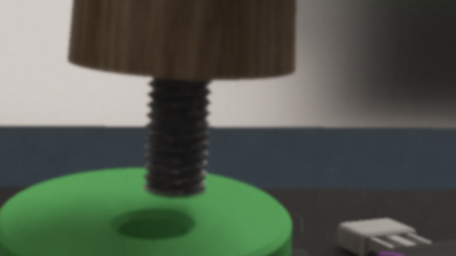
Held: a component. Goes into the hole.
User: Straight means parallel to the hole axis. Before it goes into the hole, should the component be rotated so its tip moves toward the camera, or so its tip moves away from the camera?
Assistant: It should be rotated so its tip moves away from the camera.
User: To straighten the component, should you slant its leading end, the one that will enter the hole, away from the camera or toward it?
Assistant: away
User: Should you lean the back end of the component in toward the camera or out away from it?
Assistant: toward
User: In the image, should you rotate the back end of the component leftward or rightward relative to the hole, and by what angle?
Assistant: Leftward, 2.3°
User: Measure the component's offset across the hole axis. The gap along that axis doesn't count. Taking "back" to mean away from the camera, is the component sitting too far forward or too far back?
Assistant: too far back
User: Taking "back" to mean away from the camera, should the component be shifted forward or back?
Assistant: forward
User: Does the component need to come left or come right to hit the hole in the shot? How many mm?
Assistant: Left, 3 mm
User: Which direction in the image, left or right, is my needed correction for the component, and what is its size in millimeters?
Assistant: Left, 3 mm
